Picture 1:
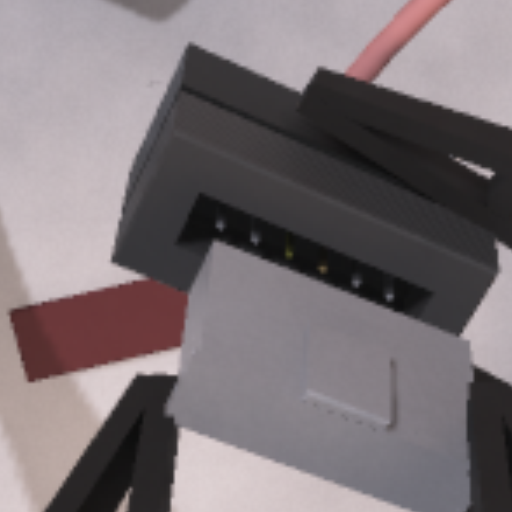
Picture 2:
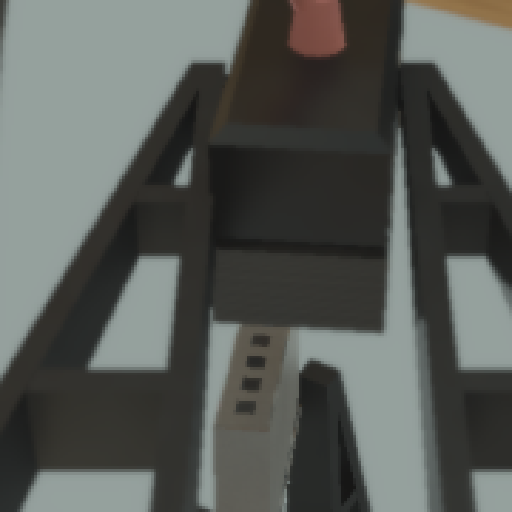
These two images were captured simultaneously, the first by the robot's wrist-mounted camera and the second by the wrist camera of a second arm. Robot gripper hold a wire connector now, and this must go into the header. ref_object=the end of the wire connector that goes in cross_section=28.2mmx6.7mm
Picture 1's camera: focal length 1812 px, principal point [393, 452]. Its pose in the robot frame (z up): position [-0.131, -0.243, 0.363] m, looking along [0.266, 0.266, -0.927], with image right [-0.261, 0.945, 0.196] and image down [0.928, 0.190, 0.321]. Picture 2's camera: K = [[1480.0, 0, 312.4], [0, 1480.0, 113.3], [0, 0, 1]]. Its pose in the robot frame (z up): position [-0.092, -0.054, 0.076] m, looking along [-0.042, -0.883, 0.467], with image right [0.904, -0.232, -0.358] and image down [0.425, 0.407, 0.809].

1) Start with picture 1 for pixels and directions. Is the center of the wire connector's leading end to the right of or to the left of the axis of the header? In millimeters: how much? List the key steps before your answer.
Leading end at [331, 315], header at [305, 269]
Gap along the axis ≈ 19.1 mm
Pushed straight in, it lands at [333, 221]
Its miss has a component of 26.0 px to the right
Scale that way ≈ 9.02 px/mm
Offset = 26.0 / 9.02 = 2.9 mm
Final answer: right, 2.9 mm

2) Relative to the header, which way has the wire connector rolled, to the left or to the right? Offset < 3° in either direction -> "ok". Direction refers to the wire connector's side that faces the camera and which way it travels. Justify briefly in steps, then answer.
Across its leading end, its midline runs from [201, 265] to [455, 364]
Matched to the header, that would run from [203, 262] to [454, 366]
So it's rolled about 1° to the left
Final answer: ok

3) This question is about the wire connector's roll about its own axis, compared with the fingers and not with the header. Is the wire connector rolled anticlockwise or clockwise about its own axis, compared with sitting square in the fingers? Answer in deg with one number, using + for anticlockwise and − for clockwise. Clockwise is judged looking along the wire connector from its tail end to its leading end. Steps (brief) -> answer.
Across its leading end, its midline runs from [201, 265] to [455, 364]
Square in the fingers, that would run from [191, 311] to [469, 319]
So it's rolled about 23° clockwise
Final answer: -23

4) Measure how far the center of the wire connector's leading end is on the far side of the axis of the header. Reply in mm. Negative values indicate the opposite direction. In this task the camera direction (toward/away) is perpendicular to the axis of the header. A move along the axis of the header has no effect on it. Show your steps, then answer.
Picture 1: leading end at [331, 315], header at [305, 269]
Picture 2: leading end at [258, 351], header at [314, 225]
Let g be the gap along the axis, d the offset away from picture 1's camera, and s the offset to the right in picture 1
s ≈ 2.9 mm
In picture 1 it looks 4.6 mm out along the axis: 0.52 g + 0.86 d - 0.01 s = 4.6
In picture 2 it looks 15.6 mm out along the axis: 0.83 g + 0.27 d + 0.5 s = 15.6
Solving: g = 19.0 mm, d = -6.1 mm
Final answer: -6.1

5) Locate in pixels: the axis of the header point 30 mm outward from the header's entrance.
[298, 427]

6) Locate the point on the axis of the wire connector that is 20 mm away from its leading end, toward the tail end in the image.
[328, 432]

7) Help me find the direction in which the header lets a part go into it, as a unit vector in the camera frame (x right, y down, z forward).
[-0.02, -0.60, 0.80]

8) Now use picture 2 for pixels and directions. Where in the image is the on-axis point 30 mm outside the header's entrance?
[312, 421]

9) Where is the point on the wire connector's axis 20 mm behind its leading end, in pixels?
[259, 471]

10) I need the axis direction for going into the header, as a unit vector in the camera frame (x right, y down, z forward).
[0.01, -0.87, -0.50]

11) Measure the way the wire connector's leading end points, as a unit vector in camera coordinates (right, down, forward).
[0.01, -0.87, -0.50]

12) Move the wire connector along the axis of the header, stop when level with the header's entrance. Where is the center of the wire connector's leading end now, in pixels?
[257, 223]
